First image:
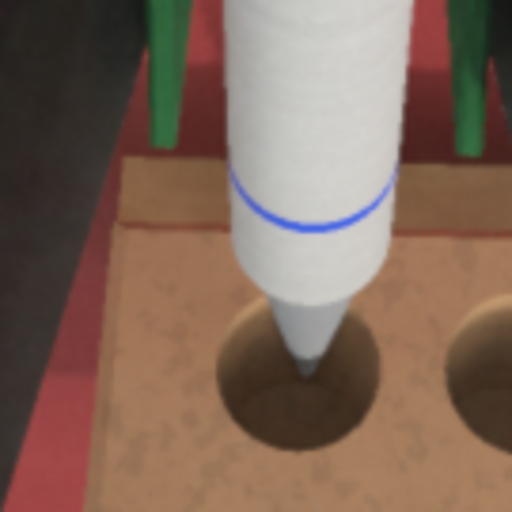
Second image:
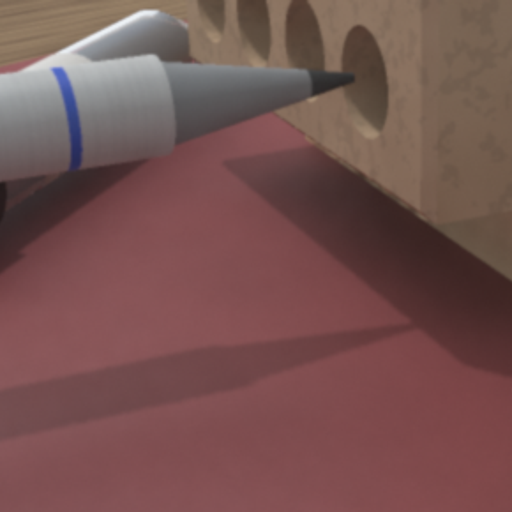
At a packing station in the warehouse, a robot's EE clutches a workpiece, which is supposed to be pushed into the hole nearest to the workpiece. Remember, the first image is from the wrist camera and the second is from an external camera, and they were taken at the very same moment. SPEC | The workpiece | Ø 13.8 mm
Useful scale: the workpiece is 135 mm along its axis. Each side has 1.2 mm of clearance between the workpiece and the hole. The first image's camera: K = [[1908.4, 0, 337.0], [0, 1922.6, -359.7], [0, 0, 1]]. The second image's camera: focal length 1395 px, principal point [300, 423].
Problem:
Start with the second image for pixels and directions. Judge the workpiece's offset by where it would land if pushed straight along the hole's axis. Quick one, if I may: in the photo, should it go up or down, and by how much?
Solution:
Down, 1 mm
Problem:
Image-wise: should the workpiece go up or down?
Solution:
Down
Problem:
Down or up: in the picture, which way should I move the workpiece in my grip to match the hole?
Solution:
down
